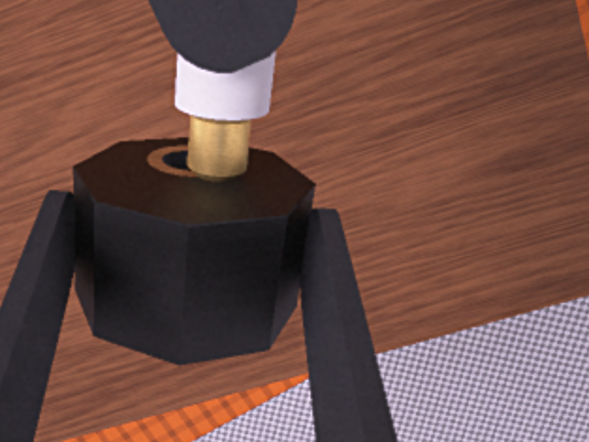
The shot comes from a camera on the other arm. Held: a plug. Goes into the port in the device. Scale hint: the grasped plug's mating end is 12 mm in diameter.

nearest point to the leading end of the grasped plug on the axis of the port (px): (191, 159)

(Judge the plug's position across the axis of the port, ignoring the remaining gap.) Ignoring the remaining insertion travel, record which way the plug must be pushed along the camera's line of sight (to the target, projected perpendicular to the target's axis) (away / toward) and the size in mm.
Away, 7 mm

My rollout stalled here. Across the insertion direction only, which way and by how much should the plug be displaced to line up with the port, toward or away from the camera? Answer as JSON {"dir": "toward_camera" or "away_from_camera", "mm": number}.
{"dir": "away_from_camera", "mm": 7}
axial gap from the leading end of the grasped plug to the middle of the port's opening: 0 mm
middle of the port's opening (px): (191, 160)
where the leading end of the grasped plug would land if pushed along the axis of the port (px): (216, 174)
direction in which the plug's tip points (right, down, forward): [-0.05, 0.90, 0.44]
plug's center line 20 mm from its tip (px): (224, 75)
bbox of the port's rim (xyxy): [161, 150, 220, 171]
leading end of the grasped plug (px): (216, 174)

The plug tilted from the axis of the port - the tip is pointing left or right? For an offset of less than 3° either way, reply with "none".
none
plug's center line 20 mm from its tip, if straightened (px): (224, 75)
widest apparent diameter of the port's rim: 59 px
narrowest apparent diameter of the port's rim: 20 px
